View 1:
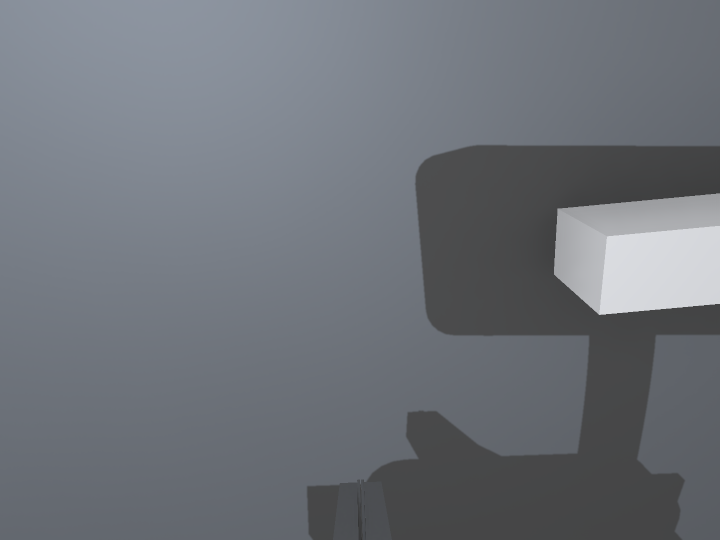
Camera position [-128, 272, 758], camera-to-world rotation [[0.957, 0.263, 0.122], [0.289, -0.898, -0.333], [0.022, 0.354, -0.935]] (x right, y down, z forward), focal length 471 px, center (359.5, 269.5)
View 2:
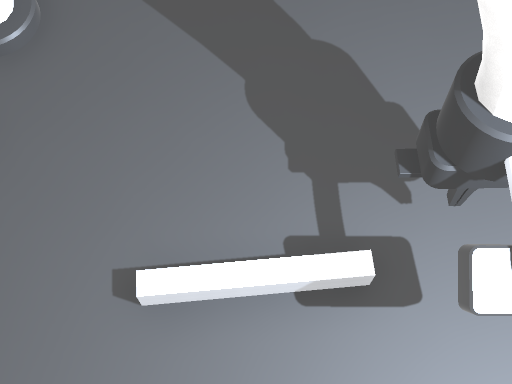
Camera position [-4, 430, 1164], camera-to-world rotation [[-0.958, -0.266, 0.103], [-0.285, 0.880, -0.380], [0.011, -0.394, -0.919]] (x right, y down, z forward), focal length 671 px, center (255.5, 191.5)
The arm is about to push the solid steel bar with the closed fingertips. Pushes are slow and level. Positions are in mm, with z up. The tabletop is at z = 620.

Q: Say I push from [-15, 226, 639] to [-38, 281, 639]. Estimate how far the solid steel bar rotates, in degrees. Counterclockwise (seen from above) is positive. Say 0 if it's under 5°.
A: -20
